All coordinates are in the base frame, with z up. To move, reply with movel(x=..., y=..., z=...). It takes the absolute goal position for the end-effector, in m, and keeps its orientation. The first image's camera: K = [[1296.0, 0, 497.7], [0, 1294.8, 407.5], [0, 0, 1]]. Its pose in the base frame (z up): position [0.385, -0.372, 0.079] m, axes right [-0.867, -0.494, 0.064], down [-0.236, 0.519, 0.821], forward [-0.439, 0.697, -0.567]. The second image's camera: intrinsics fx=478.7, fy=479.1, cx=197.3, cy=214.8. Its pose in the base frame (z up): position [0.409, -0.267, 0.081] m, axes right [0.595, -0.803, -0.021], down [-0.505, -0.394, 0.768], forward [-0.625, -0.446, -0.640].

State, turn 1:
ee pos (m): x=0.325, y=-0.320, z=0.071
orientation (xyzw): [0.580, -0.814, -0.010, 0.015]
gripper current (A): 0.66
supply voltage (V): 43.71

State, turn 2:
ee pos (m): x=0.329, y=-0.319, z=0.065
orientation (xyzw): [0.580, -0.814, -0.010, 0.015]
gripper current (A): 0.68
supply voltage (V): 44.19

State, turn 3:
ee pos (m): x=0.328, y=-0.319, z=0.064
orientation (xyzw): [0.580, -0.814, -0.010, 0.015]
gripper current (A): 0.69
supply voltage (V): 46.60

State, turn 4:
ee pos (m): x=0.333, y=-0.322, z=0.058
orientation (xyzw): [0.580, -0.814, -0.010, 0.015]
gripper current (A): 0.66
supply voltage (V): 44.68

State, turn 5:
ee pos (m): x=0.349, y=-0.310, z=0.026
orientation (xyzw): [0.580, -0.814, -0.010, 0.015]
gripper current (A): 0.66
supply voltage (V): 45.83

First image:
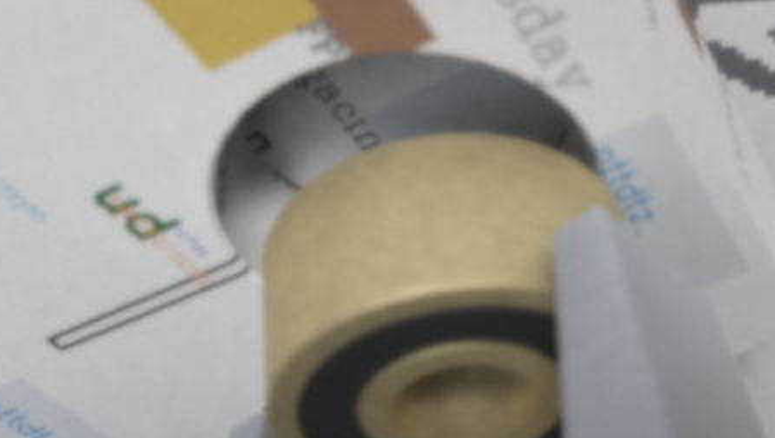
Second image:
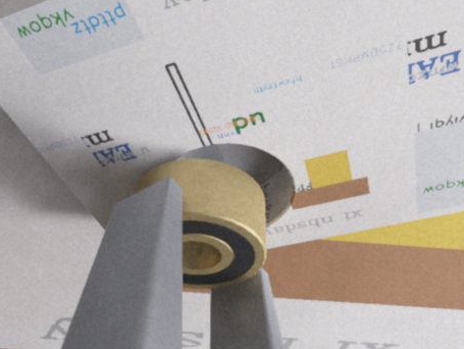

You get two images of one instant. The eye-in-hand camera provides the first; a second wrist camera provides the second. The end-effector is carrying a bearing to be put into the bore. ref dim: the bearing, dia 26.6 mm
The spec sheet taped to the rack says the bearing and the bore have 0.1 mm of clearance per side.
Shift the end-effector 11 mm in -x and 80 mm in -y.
movel(x=0.338, y=-0.390, z=0.026)
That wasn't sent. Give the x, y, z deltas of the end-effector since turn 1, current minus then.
x=0.024, y=0.010, z=-0.045
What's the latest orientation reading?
[0.580, -0.814, -0.010, 0.015]
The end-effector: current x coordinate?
0.349 m
